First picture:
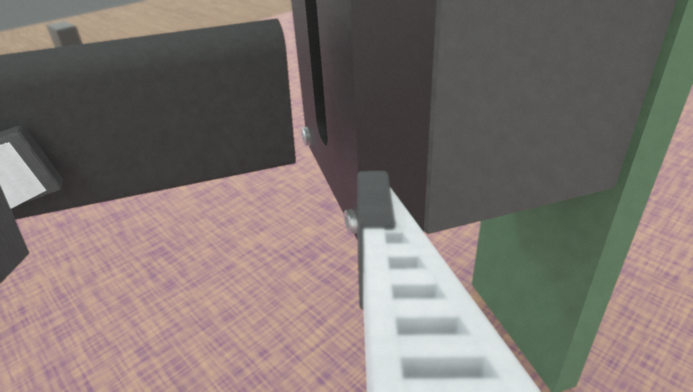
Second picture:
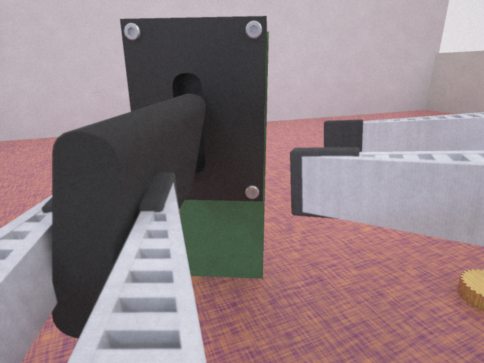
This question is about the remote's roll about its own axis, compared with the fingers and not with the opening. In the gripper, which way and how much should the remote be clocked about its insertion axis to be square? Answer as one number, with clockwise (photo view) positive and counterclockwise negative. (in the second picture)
-12°
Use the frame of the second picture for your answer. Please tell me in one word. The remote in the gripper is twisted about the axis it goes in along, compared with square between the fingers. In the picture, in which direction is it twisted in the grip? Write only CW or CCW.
CW
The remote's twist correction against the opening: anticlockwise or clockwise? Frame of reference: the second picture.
The twist correction is anticlockwise.
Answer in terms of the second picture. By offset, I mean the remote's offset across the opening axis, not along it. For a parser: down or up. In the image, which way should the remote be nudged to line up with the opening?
up
